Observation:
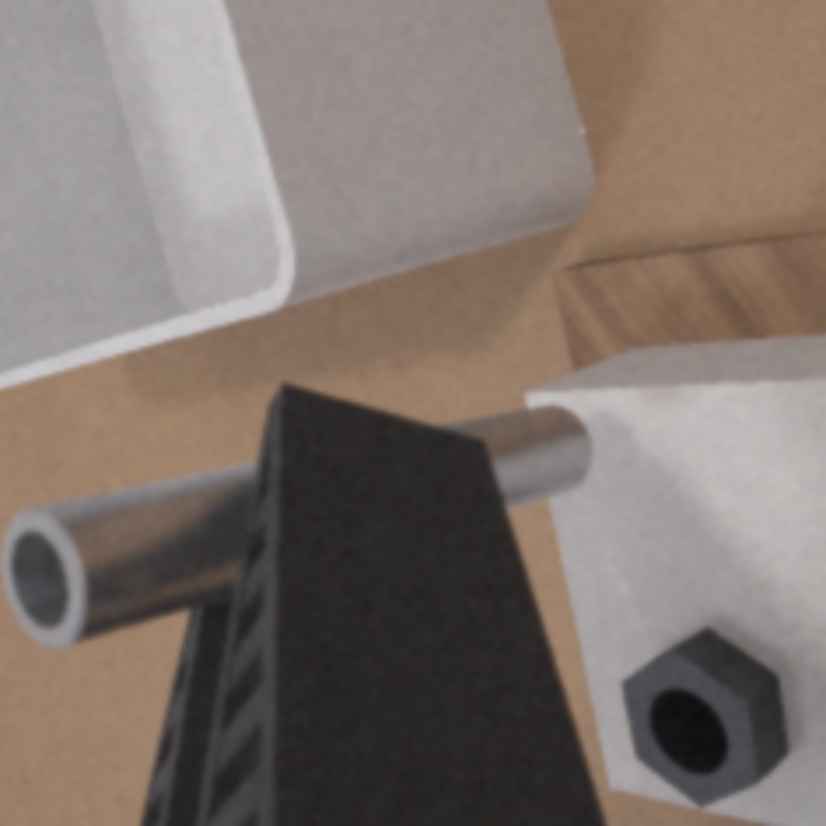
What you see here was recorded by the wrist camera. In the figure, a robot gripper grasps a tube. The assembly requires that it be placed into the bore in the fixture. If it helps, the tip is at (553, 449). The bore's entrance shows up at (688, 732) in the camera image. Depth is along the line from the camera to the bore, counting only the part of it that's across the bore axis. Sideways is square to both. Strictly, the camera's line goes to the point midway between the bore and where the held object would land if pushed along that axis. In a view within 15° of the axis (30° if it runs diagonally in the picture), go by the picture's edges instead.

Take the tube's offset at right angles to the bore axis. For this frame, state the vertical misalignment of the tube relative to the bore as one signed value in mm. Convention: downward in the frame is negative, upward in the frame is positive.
+36.6 mm

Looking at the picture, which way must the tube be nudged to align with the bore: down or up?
Down

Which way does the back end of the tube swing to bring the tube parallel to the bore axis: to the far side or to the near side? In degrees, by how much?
far side, 15°

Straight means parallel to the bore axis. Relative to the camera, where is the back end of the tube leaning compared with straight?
Toward the camera
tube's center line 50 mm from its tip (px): (228, 531)
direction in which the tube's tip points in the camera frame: [0.62, -0.18, 0.77]

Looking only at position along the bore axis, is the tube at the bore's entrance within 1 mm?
no
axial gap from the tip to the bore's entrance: 7.7 mm
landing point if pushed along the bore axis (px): (595, 429)
